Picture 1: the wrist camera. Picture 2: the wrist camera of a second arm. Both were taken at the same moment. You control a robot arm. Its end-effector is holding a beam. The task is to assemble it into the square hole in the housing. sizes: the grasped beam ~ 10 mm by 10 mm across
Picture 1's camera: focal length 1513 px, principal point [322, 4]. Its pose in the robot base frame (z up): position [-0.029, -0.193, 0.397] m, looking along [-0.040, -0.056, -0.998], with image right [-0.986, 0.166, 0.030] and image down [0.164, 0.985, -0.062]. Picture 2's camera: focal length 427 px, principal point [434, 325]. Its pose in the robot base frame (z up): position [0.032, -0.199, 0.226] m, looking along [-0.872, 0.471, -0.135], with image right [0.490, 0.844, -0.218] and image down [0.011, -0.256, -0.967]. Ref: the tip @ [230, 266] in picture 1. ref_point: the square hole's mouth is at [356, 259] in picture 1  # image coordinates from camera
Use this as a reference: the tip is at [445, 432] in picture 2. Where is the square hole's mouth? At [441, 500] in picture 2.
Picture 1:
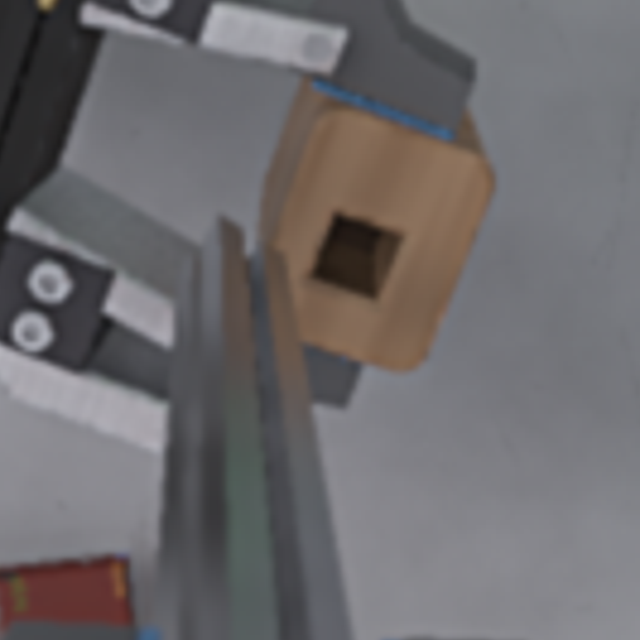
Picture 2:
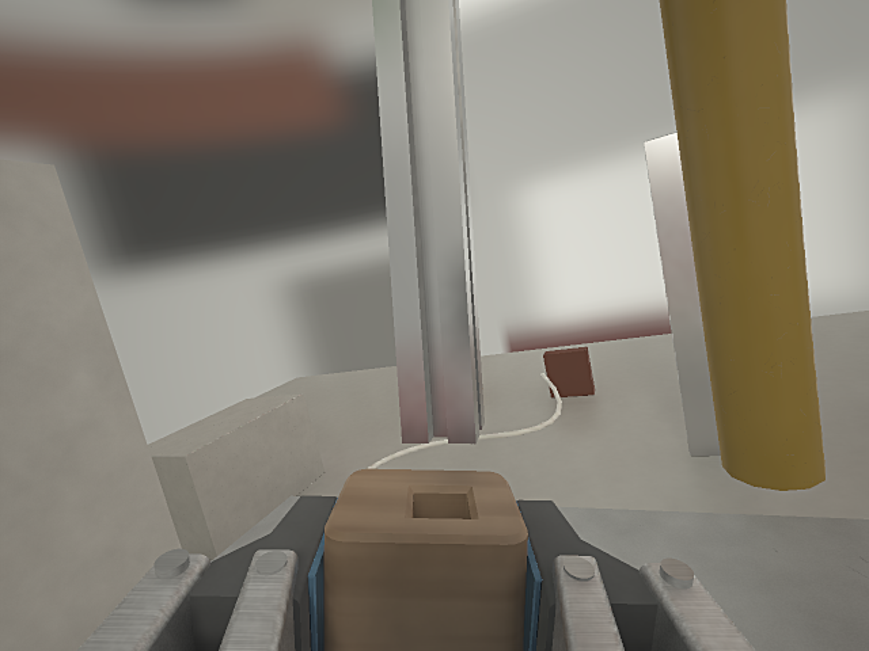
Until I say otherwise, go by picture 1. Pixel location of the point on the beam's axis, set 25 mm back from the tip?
[234, 331]

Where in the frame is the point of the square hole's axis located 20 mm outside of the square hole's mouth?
[360, 315]

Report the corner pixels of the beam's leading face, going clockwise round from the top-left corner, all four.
[219, 213], [285, 253], [242, 318], [176, 278]

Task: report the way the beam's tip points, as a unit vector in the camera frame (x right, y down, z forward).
[-0.07, -0.12, 0.99]

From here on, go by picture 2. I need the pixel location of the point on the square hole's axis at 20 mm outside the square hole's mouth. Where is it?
[443, 395]

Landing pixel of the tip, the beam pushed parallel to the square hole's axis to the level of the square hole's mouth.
[442, 558]

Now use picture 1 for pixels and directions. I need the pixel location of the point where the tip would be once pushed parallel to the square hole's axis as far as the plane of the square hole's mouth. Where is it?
[238, 217]

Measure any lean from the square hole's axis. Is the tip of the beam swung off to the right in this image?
No.

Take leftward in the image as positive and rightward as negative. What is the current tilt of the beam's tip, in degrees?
4°

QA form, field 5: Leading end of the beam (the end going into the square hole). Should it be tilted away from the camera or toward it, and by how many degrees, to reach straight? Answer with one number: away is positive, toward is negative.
-4°

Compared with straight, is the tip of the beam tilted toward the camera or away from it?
The tip is tilted 4° away from the camera.

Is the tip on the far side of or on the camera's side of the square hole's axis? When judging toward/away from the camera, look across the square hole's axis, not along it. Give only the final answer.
camera's side

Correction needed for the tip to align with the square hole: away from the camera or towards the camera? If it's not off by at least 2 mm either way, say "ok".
away

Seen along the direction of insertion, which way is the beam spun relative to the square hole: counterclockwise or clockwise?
It's spun clockwise.

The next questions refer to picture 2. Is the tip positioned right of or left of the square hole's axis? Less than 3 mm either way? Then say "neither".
neither

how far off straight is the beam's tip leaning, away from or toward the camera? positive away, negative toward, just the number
-2°

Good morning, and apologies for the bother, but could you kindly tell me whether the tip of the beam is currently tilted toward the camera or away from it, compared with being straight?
Toward
